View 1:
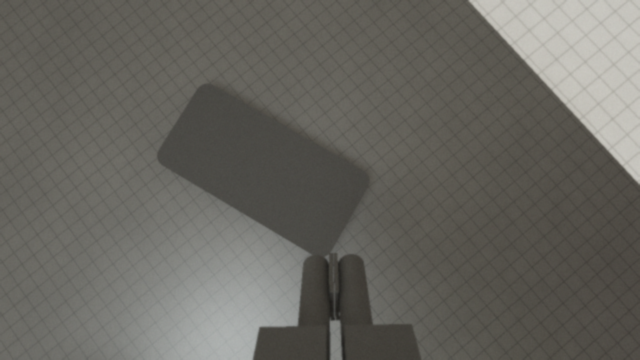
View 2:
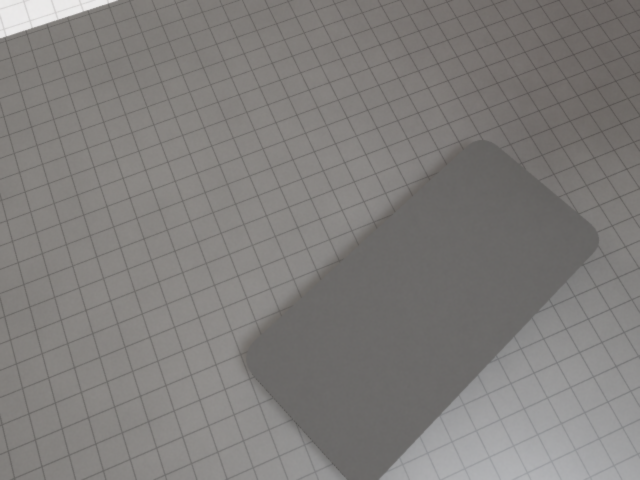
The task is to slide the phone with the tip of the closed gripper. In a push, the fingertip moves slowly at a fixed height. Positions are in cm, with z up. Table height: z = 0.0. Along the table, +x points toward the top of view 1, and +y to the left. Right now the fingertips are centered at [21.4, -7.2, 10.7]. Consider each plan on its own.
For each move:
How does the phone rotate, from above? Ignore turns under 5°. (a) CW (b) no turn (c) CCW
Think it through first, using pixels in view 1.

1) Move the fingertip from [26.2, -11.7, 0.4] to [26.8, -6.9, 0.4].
Center of mass: [263, 168]
Path: [397, 182] to [328, 174]
Looking along the push, its line passes 0.1 cm right of the center of mass.
That leaves almost no lever to turn it.
Answer: b

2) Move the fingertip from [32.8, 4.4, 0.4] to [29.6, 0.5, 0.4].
Center of mass: [263, 168]
Path: [170, 92] to [223, 134]
Looking along the push, its line passes 0.1 cm left of the center of mass.
That leaves almost no lever to turn it.
Answer: b
